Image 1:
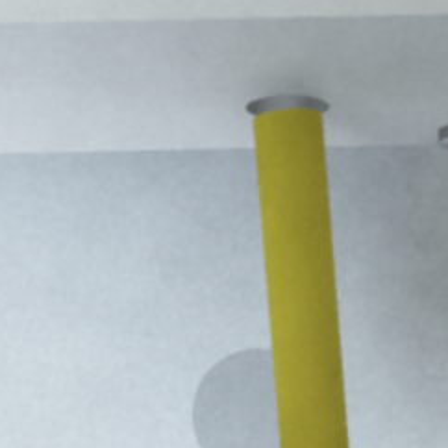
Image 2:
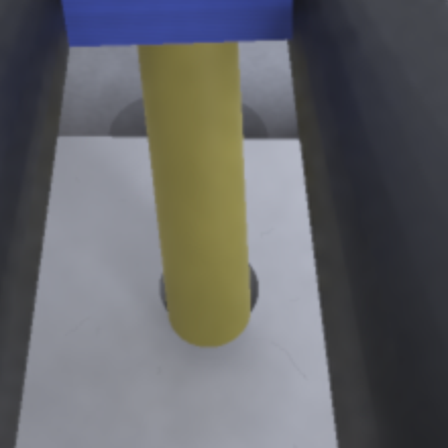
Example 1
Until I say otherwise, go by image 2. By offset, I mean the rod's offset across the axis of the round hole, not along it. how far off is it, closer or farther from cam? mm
closer, 3 mm
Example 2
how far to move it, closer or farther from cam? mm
farther, 3 mm
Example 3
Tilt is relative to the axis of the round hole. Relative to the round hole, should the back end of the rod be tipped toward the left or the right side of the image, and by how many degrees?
Toward the right side, 3 degrees
